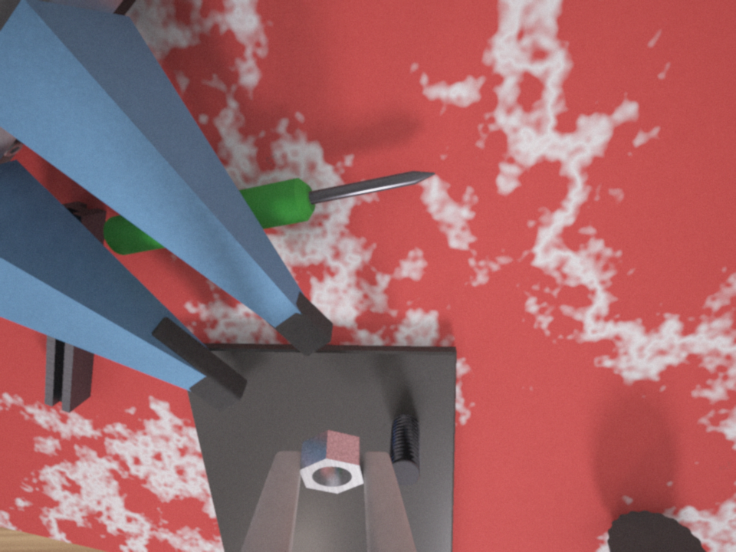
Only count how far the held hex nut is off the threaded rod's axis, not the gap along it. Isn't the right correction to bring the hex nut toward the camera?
No
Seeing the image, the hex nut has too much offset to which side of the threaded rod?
The left
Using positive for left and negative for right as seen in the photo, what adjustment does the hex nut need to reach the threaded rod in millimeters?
-17 mm
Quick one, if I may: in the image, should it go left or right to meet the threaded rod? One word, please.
right
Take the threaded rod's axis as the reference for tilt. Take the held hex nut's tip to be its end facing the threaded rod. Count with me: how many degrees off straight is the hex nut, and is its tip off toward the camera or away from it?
16.0 degrees, toward the camera.
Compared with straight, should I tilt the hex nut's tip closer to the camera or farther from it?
Farther from the camera.
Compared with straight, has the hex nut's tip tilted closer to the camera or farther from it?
Closer to the camera.
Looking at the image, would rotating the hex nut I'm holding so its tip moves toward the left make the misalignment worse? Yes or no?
Yes
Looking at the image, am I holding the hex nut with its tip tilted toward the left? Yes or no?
Yes
